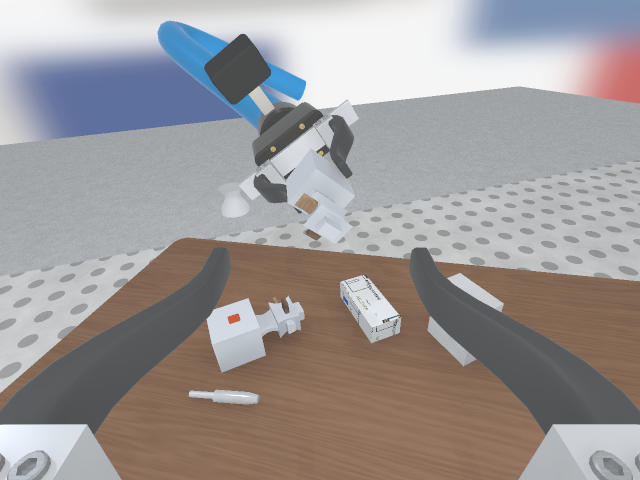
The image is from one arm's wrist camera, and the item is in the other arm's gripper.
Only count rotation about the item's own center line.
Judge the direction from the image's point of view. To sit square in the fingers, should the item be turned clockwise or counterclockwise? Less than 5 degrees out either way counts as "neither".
clockwise

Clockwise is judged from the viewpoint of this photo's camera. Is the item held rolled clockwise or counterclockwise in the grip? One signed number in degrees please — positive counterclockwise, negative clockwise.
18.2

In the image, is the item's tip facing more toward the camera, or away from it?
toward

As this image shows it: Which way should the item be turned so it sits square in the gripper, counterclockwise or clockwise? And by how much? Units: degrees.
clockwise, 18.2 degrees
